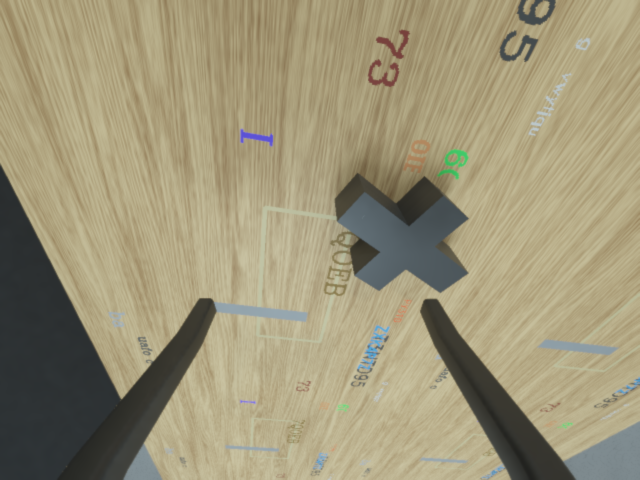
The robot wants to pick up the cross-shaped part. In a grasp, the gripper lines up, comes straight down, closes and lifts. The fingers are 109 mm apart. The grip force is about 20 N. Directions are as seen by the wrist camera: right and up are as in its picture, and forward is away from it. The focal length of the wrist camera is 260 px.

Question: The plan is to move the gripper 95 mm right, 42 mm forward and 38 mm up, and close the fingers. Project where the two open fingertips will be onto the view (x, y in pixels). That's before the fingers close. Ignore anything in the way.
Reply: (377, 235) and (535, 236)

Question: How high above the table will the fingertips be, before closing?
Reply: 20 mm

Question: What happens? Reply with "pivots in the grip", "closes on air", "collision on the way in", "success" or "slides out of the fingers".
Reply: collision on the way in

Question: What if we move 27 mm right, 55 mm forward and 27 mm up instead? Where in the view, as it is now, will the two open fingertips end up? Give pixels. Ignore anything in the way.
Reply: (281, 250) and (428, 251)

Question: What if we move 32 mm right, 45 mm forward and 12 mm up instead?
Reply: (286, 272) and (442, 272)

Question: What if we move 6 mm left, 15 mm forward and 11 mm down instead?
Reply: (215, 317) and (400, 317)
